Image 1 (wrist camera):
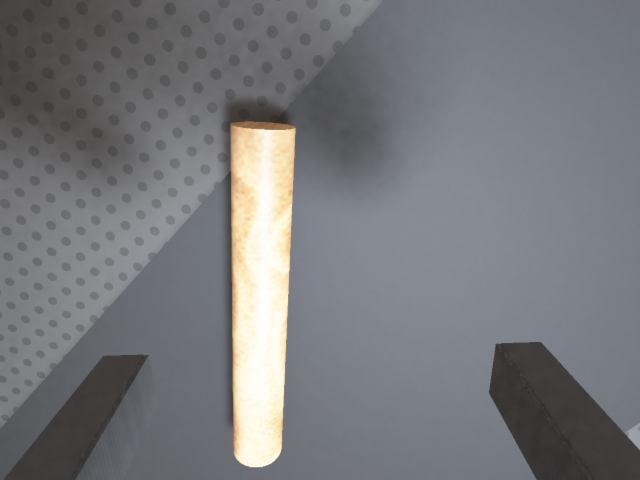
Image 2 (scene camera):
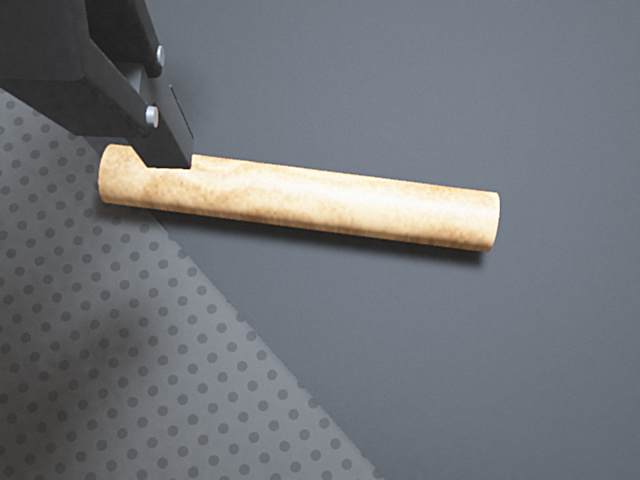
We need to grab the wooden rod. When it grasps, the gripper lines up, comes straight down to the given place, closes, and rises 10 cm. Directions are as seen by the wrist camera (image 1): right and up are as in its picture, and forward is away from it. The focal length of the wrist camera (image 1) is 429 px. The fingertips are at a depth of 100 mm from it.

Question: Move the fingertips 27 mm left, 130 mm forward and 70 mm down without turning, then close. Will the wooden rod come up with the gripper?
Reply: Yes

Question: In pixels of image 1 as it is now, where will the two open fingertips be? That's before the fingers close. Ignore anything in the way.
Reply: (197, 431) and (344, 426)

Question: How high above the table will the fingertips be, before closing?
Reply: 8 mm
